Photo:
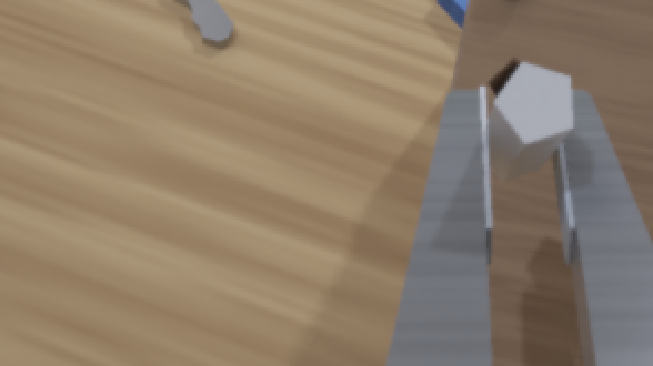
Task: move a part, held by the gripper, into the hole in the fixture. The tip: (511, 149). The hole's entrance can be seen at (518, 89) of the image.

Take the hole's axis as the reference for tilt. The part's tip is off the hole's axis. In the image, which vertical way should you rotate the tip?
Up

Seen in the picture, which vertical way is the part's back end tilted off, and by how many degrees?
Up, 2°

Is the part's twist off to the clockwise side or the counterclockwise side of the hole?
counterclockwise

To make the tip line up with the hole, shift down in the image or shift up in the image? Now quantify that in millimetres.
Up, 12.6 mm

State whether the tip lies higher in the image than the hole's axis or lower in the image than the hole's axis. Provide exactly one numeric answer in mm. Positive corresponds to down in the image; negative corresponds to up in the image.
12.6

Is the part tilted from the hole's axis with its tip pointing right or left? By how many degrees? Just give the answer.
Left, 1 degree

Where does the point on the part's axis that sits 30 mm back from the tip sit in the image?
(534, 107)

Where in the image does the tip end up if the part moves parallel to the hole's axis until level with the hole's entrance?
(500, 167)
